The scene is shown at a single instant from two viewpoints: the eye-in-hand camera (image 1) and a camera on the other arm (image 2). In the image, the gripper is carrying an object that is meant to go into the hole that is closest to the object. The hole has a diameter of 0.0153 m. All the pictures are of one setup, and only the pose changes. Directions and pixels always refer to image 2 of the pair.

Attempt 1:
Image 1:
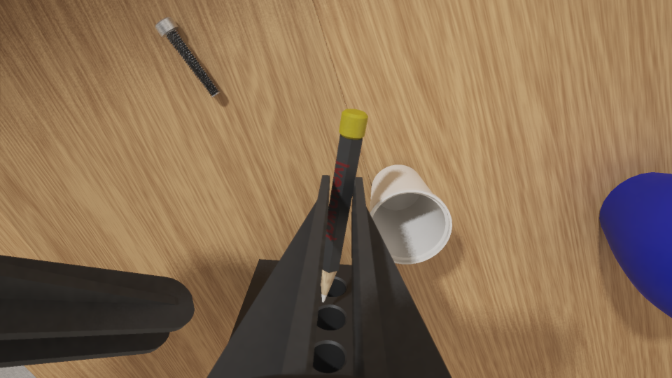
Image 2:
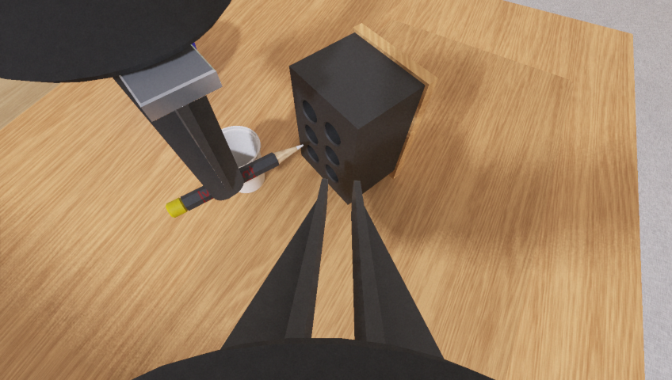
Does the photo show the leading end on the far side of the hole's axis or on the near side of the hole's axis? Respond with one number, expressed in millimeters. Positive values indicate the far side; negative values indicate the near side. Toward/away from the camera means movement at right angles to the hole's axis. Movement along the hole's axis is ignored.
-2.1
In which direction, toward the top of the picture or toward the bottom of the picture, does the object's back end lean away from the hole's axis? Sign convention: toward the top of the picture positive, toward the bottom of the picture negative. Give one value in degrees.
5.4
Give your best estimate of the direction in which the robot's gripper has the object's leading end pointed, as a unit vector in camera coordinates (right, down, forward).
[0.82, -0.47, 0.32]
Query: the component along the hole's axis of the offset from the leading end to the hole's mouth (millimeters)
9.3 mm

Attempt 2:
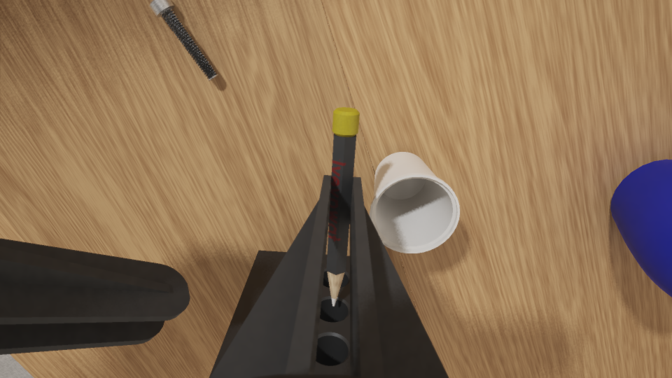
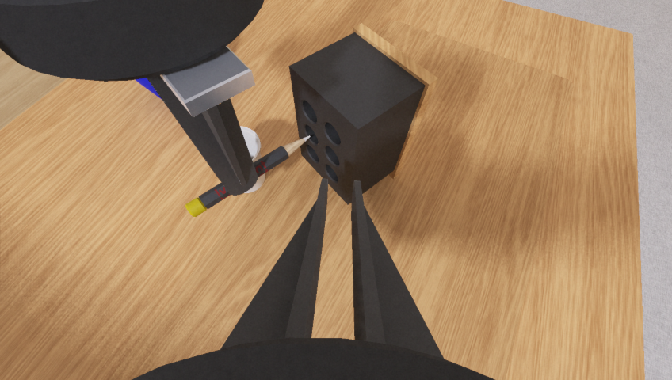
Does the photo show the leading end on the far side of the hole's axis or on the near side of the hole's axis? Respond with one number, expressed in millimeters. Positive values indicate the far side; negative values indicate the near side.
1.7
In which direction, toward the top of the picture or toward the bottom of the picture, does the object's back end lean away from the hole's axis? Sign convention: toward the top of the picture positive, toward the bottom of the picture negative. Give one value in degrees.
0.0
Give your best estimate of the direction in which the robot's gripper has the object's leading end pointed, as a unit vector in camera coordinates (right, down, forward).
[0.77, -0.56, 0.32]
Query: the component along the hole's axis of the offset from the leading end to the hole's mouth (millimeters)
0.3 mm

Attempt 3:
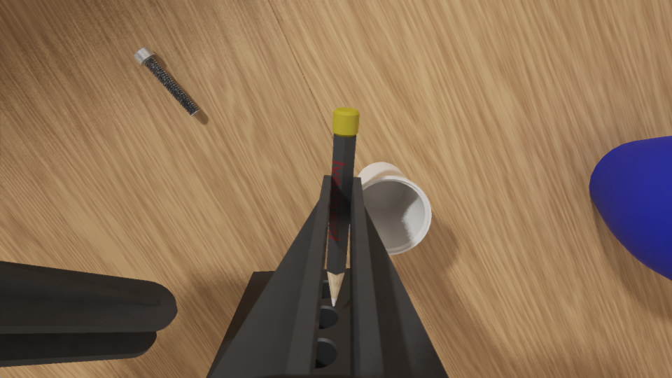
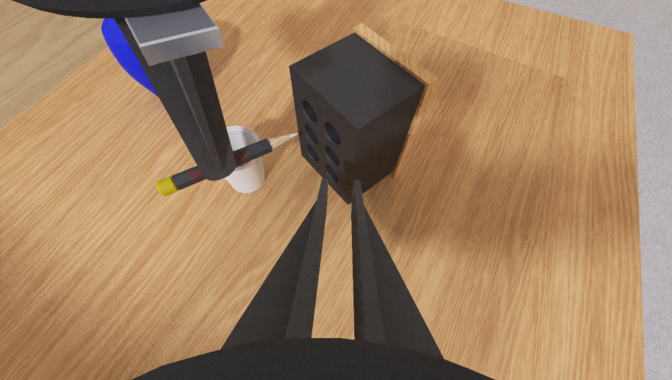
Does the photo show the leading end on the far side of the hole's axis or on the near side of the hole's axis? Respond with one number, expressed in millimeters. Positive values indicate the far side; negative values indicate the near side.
2.5
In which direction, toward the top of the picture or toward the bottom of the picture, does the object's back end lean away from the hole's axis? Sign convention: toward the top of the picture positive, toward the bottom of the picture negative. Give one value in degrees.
8.6
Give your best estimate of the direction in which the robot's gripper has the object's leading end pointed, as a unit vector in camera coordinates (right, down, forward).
[0.83, -0.42, 0.35]
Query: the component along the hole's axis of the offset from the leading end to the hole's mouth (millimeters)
7.2 mm
